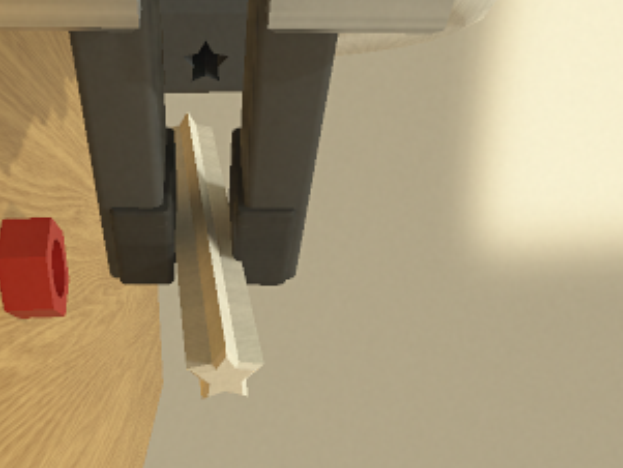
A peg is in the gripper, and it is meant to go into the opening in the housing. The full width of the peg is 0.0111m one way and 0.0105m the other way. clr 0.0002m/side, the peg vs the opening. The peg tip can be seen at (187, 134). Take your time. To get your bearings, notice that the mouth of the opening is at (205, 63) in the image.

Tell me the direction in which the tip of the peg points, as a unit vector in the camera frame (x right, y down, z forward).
[-0.09, -0.68, 0.73]
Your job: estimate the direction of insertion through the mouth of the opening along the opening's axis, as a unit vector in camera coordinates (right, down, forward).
[-0.03, -0.82, 0.56]
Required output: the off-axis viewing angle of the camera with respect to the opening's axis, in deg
31°
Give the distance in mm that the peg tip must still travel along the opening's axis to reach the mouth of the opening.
28.9 mm
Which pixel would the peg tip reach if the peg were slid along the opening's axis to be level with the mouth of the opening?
(186, 63)
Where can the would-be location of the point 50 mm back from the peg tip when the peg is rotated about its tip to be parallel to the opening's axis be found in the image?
(191, 300)
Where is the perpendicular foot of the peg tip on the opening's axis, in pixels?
(209, 133)
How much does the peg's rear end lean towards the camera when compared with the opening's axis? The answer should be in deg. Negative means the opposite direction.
12
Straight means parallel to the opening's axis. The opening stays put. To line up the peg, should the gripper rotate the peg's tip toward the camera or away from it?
Rotate the tip 12° toward the camera.
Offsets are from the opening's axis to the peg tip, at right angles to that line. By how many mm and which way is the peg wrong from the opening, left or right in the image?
5.0 mm left
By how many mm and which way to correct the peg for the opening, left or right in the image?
5.0 mm right
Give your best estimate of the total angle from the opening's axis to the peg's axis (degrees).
13°
